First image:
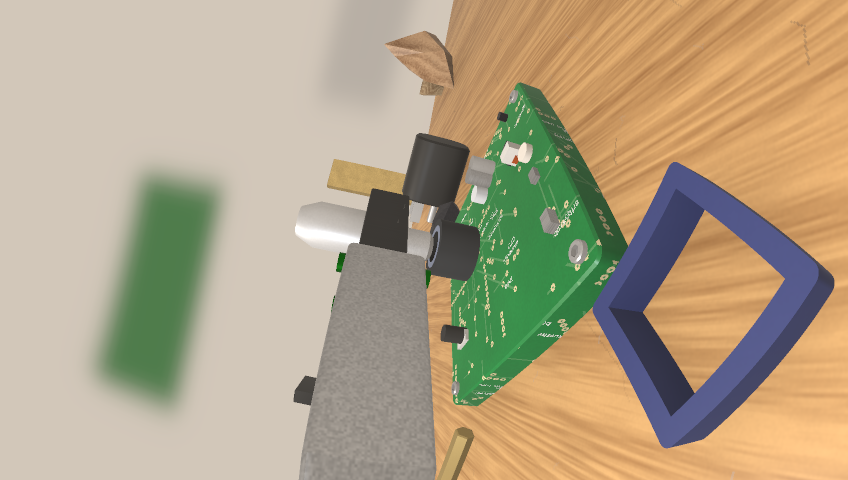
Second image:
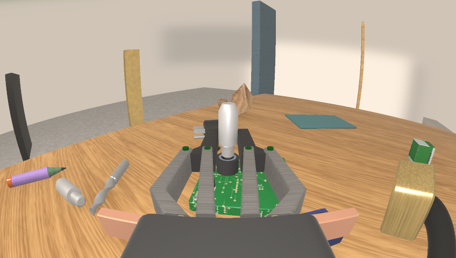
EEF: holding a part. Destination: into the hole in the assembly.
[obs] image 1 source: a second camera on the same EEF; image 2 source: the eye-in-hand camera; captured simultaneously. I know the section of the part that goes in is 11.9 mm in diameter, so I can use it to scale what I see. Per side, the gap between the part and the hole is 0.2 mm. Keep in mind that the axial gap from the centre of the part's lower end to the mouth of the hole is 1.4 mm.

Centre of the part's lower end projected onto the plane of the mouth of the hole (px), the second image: [227, 157]
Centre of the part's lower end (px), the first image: [430, 248]
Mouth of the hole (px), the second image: [227, 156]
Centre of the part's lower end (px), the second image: [227, 156]
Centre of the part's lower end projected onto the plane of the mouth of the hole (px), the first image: [433, 248]
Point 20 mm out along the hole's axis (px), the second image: [227, 137]
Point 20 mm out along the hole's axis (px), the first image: [383, 236]
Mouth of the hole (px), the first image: [433, 246]
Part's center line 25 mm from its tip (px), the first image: [366, 234]

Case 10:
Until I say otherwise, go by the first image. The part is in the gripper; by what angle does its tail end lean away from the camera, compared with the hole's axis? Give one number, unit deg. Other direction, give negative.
-1
